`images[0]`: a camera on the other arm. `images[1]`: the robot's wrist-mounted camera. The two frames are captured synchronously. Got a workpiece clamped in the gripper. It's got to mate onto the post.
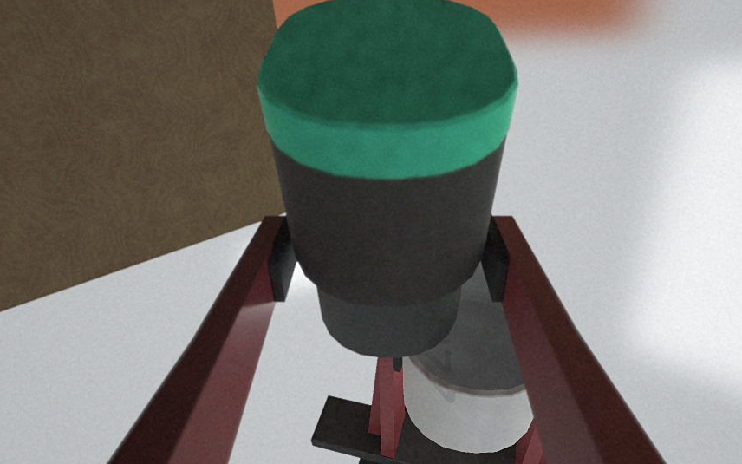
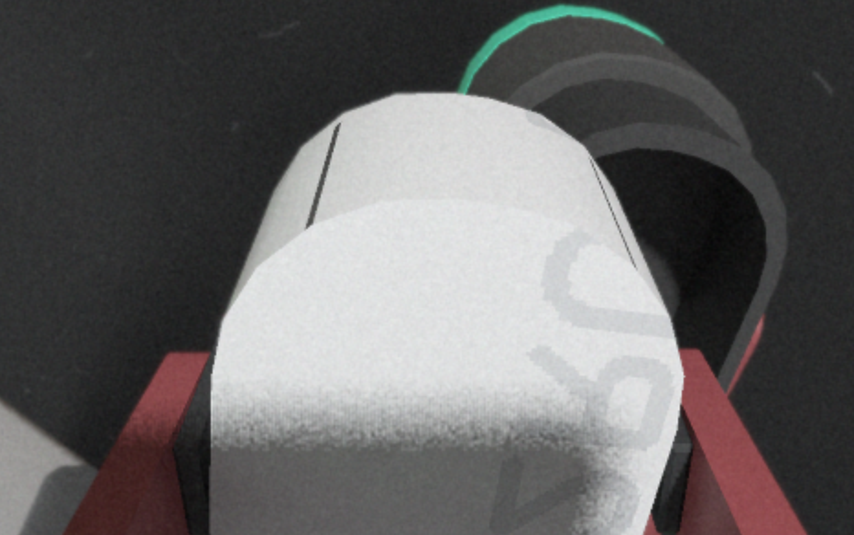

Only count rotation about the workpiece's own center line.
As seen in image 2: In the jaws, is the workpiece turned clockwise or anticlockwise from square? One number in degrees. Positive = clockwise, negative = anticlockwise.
8
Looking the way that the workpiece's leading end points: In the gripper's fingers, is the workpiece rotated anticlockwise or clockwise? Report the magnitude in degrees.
clockwise, 8°
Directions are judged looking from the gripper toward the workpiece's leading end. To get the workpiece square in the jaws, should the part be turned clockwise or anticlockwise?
anticlockwise
